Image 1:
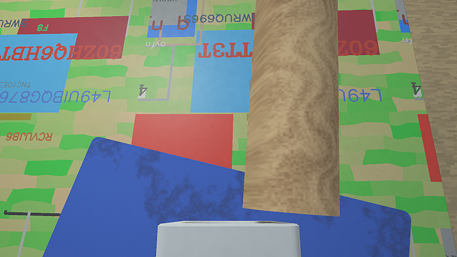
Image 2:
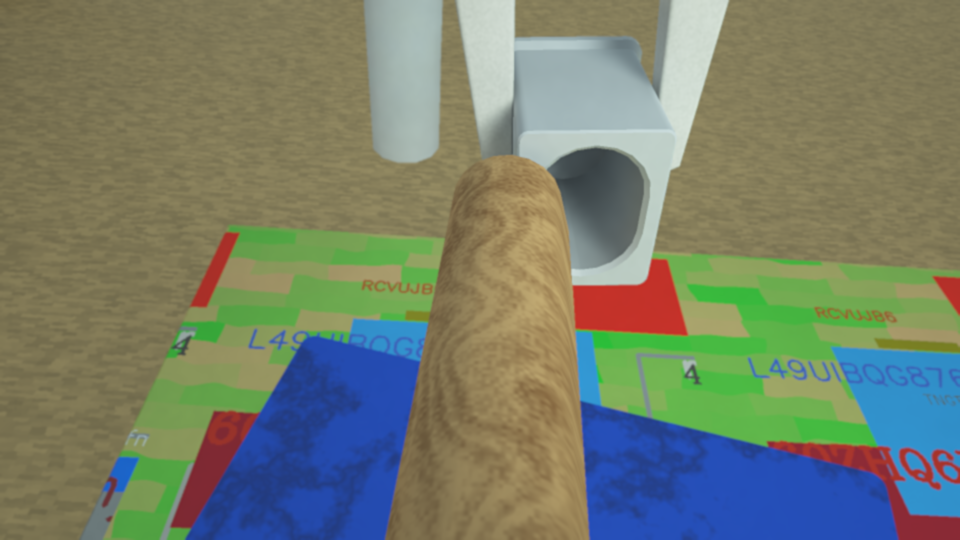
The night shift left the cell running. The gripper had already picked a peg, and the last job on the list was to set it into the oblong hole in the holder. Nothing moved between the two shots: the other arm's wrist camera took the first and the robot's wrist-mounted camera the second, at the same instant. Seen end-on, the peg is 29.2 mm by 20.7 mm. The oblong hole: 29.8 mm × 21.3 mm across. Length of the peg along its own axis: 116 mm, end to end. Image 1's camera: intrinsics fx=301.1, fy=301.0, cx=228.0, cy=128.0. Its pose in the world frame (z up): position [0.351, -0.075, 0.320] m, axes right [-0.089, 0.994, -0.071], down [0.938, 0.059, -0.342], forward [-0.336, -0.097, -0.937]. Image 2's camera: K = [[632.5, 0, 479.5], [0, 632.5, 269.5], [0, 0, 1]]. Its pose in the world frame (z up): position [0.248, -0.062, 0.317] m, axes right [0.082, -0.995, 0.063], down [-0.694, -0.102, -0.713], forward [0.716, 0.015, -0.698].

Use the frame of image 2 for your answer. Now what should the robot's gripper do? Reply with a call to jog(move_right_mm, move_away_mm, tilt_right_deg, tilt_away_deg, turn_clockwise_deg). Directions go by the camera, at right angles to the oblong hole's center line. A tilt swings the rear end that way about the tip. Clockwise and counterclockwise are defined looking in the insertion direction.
jog(14.9, 3.6, 4, 3, 15)
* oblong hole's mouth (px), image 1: [228, 222]
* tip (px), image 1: [287, 211]
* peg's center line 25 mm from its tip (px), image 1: [290, 119]
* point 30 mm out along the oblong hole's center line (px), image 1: [228, 113]
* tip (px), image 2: [512, 221]
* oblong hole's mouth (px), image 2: [588, 216]
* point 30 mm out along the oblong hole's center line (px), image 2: [613, 323]
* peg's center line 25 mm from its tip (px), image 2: [507, 306]
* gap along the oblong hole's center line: 2.6 mm
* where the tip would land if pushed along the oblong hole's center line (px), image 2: [511, 213]
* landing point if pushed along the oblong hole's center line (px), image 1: [287, 222]
